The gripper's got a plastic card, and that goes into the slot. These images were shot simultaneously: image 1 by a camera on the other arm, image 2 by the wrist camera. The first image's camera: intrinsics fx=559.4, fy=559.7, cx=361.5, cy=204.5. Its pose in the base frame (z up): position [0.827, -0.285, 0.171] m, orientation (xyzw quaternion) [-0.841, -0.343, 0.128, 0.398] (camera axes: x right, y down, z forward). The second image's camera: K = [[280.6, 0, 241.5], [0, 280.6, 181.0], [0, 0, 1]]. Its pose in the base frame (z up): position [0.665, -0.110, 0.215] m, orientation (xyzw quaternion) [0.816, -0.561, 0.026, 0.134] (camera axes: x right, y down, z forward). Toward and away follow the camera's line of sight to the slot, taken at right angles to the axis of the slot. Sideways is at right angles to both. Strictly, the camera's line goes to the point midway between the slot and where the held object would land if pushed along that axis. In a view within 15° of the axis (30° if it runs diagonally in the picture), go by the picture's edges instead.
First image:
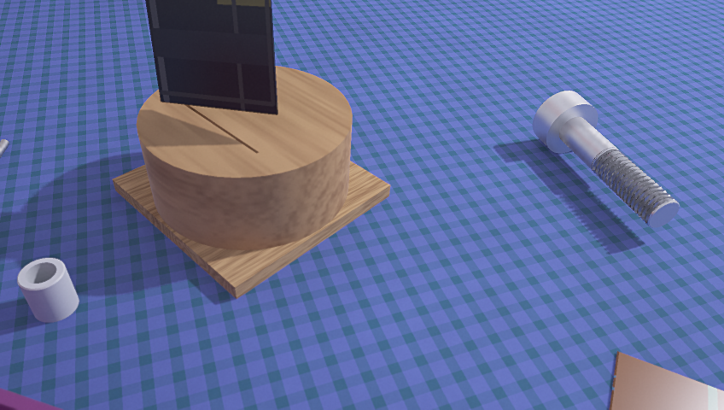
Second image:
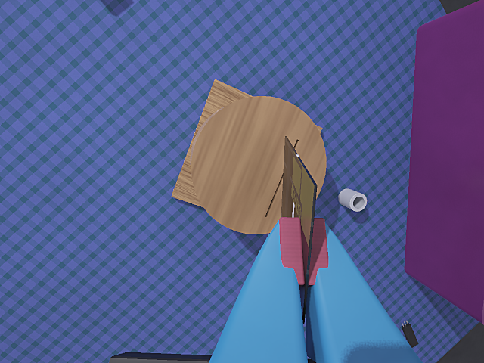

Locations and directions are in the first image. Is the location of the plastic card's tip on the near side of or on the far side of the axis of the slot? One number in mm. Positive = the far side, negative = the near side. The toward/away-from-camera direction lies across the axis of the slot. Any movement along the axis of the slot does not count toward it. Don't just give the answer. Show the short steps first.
The first image: tip at (217, 108), slot at (215, 124)
The second image: tip at (283, 179), slot at (281, 178)
Let g be the gap along the axis, d the offset away from the first image's camera, and s the offset to the right in the first image
s ≈ 1.7 mm
In the first image it looks 6.2 mm out along the axis: 0.85 g + 0.53 d = 6.2
In the second image it looks -0.5 mm across the axis (down is positive): 0.91 d - 0.42 s = -0.5
Solving: g = 7.1 mm, d = 0.2 mm
So: 0.2
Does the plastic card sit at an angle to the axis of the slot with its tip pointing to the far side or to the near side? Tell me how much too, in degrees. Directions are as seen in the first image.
Near side, 16 deg
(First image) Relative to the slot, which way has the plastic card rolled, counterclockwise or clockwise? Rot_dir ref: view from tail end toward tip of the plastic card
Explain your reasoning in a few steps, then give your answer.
Across its tip, its midline runs from (164, 102) to (274, 114)
Matched to the slot, that would run from (182, 97) to (257, 121)
So it's rolled about 23° counterclockwise
So: Counterclockwise
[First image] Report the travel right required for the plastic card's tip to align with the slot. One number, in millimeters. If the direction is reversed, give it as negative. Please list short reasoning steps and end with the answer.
Tip at (217, 108), slot at (215, 124)
Gap along the axis ≈ 7.1 mm
Pushed straight in, it lands at (219, 123)
Its miss has a component of 4.3 px right
Scale that way ≈ 2.52 px/mm
Offset = 4.3 / 2.52 = 1.7 mm
So: -1.7
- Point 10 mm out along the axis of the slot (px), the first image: (212, 102)
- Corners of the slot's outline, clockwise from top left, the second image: (296, 140), (298, 141), (267, 215), (265, 215)
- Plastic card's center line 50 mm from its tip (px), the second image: (294, 214)
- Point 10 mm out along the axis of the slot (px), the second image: (286, 181)
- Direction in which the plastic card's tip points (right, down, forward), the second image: [0.04, -0.33, 0.94]
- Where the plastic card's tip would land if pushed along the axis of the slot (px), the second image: (279, 177)
